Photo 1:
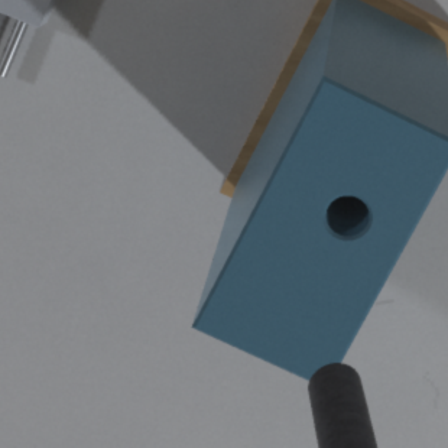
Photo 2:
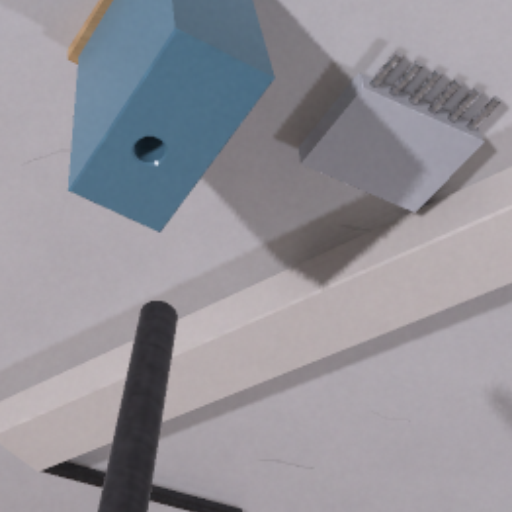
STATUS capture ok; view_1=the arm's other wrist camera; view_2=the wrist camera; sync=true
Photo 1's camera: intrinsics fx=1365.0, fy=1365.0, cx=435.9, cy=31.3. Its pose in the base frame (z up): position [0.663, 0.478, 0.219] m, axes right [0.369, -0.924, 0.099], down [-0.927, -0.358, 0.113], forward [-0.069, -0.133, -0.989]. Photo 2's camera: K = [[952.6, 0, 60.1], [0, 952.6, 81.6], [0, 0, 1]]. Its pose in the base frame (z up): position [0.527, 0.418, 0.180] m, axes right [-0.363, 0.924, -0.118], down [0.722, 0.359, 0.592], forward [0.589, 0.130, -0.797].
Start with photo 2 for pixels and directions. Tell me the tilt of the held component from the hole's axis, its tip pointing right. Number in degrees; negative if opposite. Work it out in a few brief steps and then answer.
Tip at [158, 316]
20 mm back along its center line: [138, 424]
If it were straight, that would be at [164, 438]
The difference has a component of 25.4 px left
At about 8.69 px/mm, that's 25.4 / 8.69 = 2.9 mm
Its back end leans asin(2.9 / 20) = 8° that way, so its tip points right
=> 8
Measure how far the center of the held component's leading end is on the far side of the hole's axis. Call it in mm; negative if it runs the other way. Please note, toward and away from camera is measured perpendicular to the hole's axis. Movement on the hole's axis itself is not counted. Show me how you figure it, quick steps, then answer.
Photo 2: tip at [158, 316], hole at [149, 151]
Photo 1: tip at [334, 386], hole at [347, 217]
Let g be the gap along the axis, d the offset away from photo 2's camera, and s the offset to the right in photo 2
s ≈ 0.1 mm
In photo 2 it looks 22.1 mm out along the axis: 0.55 g + 0.83 d = 22.1
In photo 1 it looks 15.8 mm out along the axis: 0.36 g - 0.92 d + 0.16 s = 15.8
Solving: g = 41.5 mm, d = -0.9 mm
=> -0.9
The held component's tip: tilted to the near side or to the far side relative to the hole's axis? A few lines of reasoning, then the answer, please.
If it were straight, the held component would be seen about 43° from end-on
It's seen about 38° from end-on
Its back end leans 43 - 38 = 5° to the near side, so its tip points to the far side
=> Far side
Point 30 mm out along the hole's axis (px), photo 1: [339, 325]
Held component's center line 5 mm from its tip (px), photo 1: [341, 416]
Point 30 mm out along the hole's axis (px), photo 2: [155, 266]
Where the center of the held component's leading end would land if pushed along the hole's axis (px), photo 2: [150, 146]
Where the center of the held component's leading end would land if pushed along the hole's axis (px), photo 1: [347, 223]
